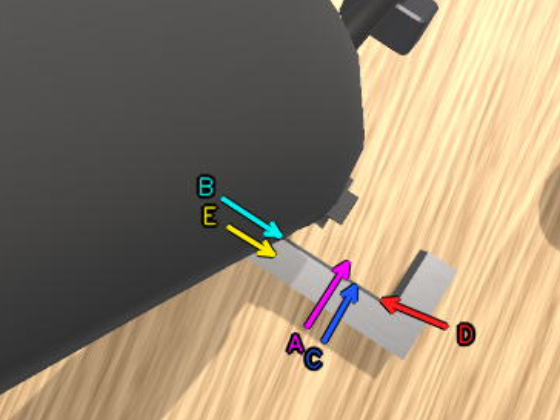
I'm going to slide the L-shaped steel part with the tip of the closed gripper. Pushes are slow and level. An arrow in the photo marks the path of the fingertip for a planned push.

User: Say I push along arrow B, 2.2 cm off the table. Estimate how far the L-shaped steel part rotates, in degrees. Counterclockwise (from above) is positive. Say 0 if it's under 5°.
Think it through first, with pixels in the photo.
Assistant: The push goes from (223, 198) to (279, 235).
In the photo, it goes mostly right.
The center of mass is at (353, 288).
The push's line passes through the center of mass.
Pushing right, through the center of mass, slides it with almost no turn.
Answer: 0
